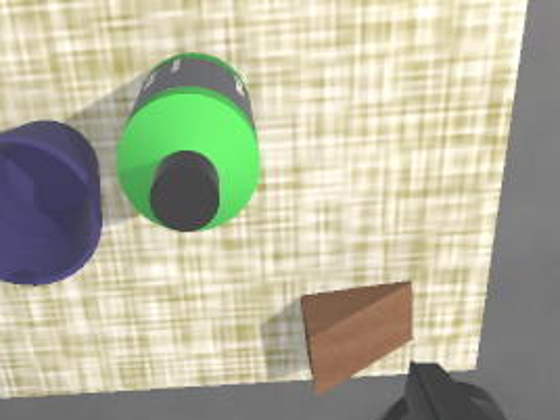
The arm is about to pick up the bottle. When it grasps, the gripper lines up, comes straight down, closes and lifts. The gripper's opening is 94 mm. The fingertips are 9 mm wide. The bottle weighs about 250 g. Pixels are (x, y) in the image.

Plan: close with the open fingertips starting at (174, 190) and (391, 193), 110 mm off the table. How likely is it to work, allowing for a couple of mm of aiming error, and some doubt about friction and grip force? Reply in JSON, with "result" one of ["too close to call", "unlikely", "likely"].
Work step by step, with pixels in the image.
Way in: a finger hits the bottle at (170, 220).
Answer: {"result": "unlikely"}
